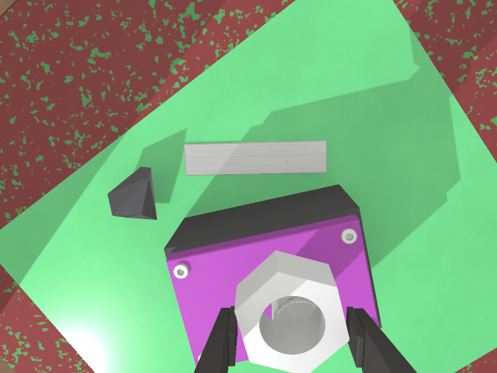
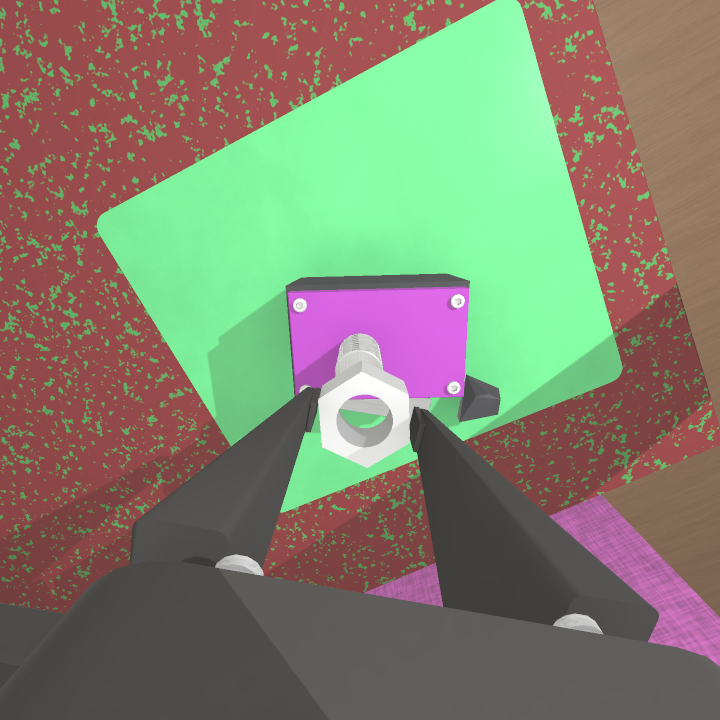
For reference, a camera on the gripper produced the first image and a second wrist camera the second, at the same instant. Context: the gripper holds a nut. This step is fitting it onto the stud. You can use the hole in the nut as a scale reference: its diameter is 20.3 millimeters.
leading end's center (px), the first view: (288, 298)
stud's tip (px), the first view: (300, 326)
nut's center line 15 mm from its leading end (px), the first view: (291, 322)
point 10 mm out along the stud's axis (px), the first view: (302, 341)
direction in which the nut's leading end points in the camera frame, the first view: [0.02, -0.24, 0.97]
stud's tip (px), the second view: (359, 373)
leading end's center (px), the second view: (364, 404)
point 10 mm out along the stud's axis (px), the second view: (359, 382)
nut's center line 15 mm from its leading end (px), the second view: (364, 419)
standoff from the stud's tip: 2.4 mm
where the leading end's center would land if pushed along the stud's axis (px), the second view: (364, 402)
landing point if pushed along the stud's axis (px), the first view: (288, 295)
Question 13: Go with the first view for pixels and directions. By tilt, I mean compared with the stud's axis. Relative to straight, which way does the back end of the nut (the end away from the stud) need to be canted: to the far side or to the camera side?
Camera side
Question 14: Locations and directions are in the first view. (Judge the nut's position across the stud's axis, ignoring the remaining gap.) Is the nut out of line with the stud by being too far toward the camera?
Yes
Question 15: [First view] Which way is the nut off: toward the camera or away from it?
Toward the camera, 12.3 mm.
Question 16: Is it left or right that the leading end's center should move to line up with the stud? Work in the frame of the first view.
right
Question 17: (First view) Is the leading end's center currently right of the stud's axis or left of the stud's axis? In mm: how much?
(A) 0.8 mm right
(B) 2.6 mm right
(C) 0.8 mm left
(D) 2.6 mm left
D
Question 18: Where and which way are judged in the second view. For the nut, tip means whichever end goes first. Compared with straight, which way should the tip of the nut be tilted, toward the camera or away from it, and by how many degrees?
Toward the camera, 3°
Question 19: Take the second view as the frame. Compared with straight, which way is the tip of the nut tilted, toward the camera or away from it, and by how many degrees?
Away from the camera, 3°
